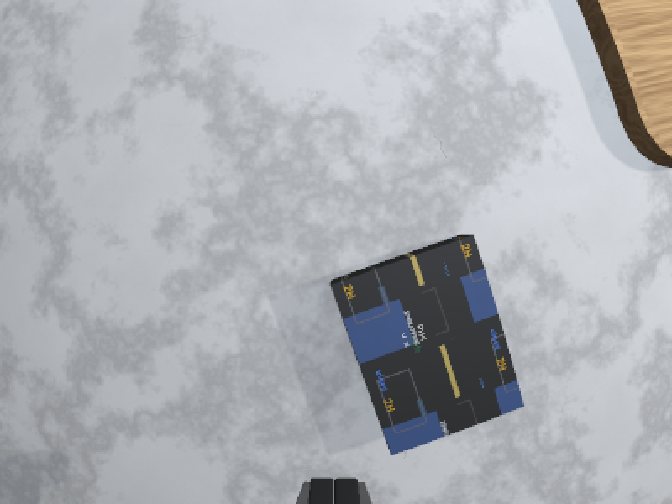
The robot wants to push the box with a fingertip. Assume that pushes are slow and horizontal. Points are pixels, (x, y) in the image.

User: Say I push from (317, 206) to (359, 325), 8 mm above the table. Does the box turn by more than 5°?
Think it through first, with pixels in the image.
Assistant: In the image, it goes mostly down.
The center of mass is at (427, 343).
The push's line passes left of the center of mass.
Pushing down, left of the center of mass, turns it counterclockwise.
Answer: Yes
